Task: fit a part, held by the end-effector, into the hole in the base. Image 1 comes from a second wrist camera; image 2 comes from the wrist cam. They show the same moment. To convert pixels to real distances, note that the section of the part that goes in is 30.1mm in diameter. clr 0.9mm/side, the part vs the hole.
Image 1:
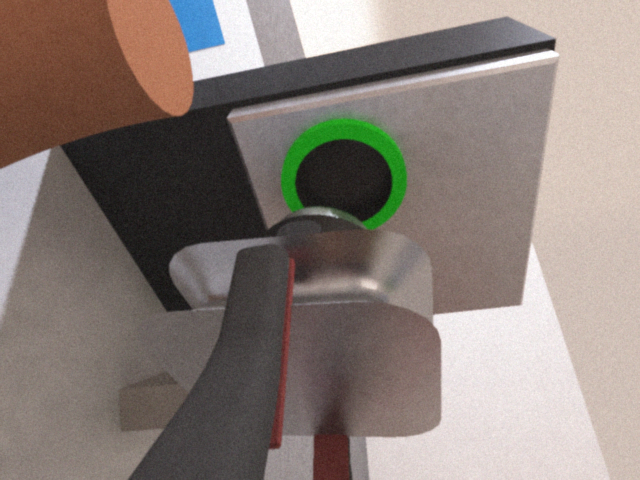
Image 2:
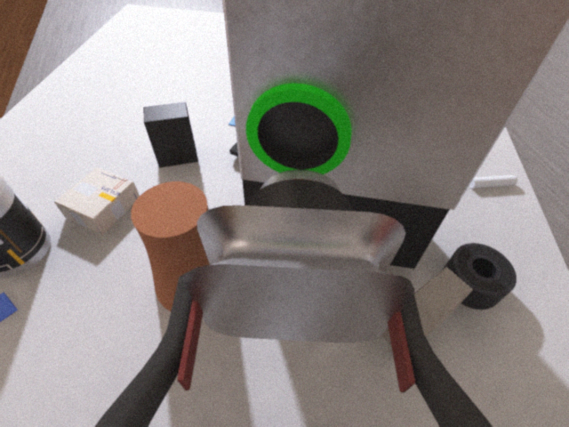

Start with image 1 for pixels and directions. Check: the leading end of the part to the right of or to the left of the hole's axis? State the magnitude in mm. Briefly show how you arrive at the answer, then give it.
Leading end at (322, 244), hole at (343, 185)
Gap along the axis ≈ 23.6 mm
Pushed straight in, it lands at (325, 202)
Its miss has a component of 17.3 px to the left
Scale that way ≈ 2.99 px/mm
Offset = 17.3 / 2.99 = 5.8 mm
Final answer: left, 5.8 mm

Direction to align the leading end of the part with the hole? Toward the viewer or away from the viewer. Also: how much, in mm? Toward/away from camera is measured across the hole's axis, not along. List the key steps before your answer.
Image 1: leading end at (322, 244), hole at (343, 185)
Image 2: leading end at (300, 196), hole at (297, 138)
Let g be the gap along the axis, d the offset away from image 1's camera, and s the offset to the right in image 1
s ≈ -5.8 mm
In image 1 it looks 16.9 mm out along the axis: 0.48 g + 0.87 d + 0.04 s = 16.9
In image 2 it looks 19.5 mm out along the axis: 0.62 g + 0.05 d - 0.78 s = 19.5
Solving: g = 23.6 mm, d = 6.7 mm
Final answer: toward, 6.7 mm

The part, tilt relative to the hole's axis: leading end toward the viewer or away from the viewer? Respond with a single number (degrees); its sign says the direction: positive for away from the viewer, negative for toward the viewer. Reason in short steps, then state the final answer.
Leading end at (322, 244)
30 mm back along its center line: (310, 333)
If it were straight, that would be at (317, 323)
The difference has a component of 11.4 px away from the viewer
At about 2.82 px/mm, that's 11.4 / 2.82 = 4.0 mm
Its rear end leans asin(4.0 / 30) = 8° that way, so its leading end points toward the viewer
Final answer: -8

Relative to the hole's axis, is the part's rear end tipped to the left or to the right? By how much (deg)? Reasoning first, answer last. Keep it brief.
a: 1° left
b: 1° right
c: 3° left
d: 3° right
Leading end at (322, 244)
30 mm back along its center line: (310, 333)
If it were straight, that would be at (317, 323)
The difference has a component of 6.7 px to the left
At about 4.26 px/mm, that's 6.7 / 4.26 = 1.6 mm
Its rear end leans asin(1.6 / 30) = 3° that way, so its leading end points to the right
Final answer: c
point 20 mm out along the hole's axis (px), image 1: (343, 219)
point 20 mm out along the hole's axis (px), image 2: (288, 173)
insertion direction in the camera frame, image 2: [0.16, -0.76, 0.63]
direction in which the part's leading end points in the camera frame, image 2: [0.04, -0.82, 0.57]
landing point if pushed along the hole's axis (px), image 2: (309, 154)

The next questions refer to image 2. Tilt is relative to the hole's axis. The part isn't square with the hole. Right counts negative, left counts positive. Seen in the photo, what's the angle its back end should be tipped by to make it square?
7°
